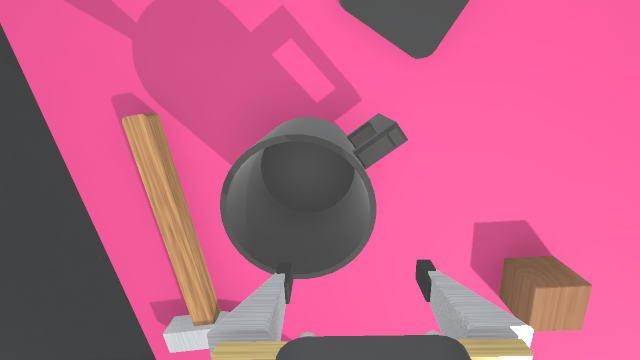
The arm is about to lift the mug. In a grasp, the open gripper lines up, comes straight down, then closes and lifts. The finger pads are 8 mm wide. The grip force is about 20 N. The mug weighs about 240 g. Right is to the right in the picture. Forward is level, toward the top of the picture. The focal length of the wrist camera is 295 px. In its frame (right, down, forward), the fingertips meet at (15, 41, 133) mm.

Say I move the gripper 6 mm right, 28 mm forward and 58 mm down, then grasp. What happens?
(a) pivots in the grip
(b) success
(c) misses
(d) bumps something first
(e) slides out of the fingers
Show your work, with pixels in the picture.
Open fingertips: (311, 175) and (402, 173)
Their height above the table: 63 mm
Way in: clear.
The fingers overlap it by 28 mm from their tips.
Width at the pads: 6 mm
Once gripped, the pads press on it head-on.
Weight: about 240 g
Center of mass: (311, 177), 35 mm horizontally from the middle of where it's gripped
The pads can hold that.
Answer: b

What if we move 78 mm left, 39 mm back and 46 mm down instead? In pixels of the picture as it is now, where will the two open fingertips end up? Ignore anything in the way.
(181, 279) and (266, 278)

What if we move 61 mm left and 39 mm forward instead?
(144, 189) and (275, 185)
